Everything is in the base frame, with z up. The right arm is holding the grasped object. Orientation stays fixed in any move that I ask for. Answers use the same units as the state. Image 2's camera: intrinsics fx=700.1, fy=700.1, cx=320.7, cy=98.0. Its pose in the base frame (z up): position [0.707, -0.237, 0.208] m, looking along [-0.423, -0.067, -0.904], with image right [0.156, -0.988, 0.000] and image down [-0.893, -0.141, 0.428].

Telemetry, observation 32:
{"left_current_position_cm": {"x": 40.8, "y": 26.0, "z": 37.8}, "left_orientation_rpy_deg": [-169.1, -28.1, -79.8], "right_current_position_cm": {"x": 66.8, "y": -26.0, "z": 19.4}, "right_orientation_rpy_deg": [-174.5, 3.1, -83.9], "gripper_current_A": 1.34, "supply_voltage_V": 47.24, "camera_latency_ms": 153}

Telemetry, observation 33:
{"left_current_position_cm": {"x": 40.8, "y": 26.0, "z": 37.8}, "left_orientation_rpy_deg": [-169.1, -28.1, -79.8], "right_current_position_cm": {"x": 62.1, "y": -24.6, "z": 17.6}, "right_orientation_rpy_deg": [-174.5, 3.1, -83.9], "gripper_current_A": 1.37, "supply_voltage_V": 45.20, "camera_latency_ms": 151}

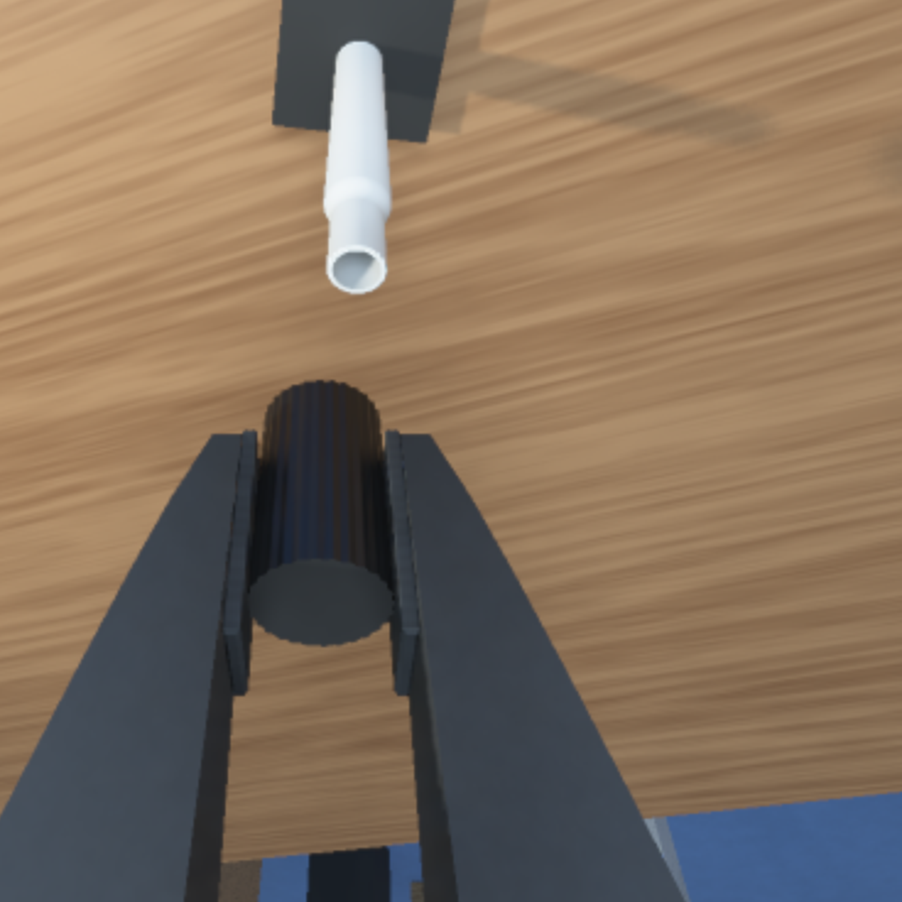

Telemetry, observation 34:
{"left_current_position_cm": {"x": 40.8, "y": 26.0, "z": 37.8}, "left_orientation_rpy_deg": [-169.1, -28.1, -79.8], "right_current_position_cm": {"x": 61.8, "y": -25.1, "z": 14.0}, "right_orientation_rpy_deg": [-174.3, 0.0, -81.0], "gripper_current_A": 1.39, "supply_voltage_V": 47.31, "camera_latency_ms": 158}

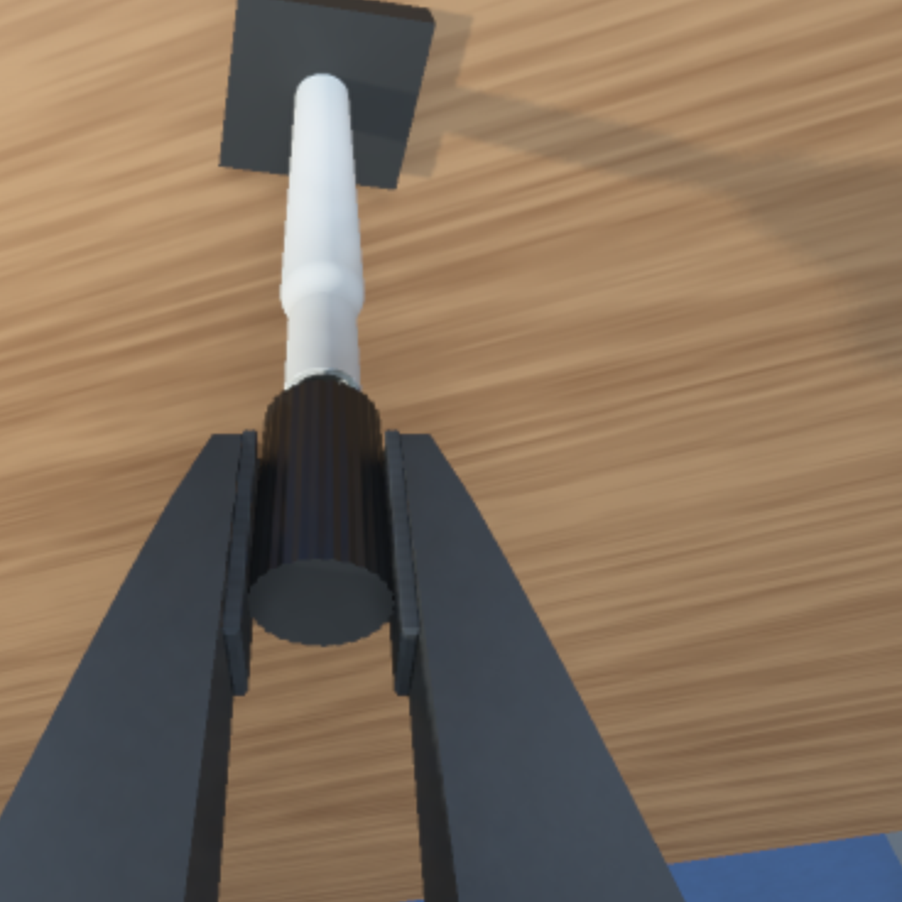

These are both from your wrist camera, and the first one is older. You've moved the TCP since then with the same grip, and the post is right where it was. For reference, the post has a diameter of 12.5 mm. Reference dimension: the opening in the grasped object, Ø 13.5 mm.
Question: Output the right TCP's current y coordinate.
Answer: -25.1 cm

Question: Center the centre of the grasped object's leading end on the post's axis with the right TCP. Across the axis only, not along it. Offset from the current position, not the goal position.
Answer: {"x": -0.1, "y": 0.0, "z": 0.0}
